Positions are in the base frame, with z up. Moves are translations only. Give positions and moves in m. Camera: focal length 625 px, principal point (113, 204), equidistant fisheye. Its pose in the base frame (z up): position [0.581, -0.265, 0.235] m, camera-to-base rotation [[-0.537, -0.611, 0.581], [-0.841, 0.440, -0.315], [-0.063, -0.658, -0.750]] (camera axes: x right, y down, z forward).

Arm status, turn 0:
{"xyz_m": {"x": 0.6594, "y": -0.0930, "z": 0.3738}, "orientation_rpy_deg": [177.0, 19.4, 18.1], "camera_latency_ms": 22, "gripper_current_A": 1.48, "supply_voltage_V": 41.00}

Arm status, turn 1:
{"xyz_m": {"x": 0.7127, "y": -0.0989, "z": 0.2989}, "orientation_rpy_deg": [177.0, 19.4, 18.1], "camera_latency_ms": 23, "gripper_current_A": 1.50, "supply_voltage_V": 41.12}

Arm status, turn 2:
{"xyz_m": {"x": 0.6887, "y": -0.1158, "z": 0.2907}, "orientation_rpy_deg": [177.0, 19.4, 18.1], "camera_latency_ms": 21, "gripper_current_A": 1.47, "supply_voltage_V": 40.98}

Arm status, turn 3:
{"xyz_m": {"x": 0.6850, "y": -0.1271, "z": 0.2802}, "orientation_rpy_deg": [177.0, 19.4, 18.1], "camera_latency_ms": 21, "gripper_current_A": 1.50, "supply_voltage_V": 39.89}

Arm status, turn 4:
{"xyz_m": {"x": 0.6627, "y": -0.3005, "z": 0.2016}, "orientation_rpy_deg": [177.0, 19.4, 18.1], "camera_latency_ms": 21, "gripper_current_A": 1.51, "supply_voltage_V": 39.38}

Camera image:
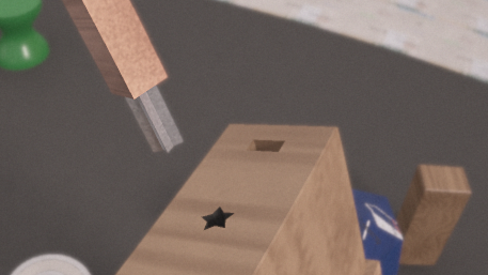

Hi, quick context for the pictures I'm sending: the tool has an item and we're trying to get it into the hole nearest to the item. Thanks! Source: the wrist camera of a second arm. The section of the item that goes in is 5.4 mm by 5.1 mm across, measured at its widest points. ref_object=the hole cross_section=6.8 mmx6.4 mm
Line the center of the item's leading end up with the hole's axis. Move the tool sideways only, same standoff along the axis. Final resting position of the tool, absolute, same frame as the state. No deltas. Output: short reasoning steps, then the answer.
Now at {"x": 0.6627, "y": -0.3005, "z": 0.2016}
Move by {"x": 0.0012, "y": -0.0036, "z": 0.0001}
x: 0.6627 + 0.0012 = 0.6639
y: -0.3005 - 0.0036 = -0.3041
z: 0.2016 + 0.0001 = 0.2017
Answer: {"x": 0.6639, "y": -0.3041, "z": 0.2017}
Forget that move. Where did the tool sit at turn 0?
{"x": 0.6594, "y": -0.0930, "z": 0.3738}
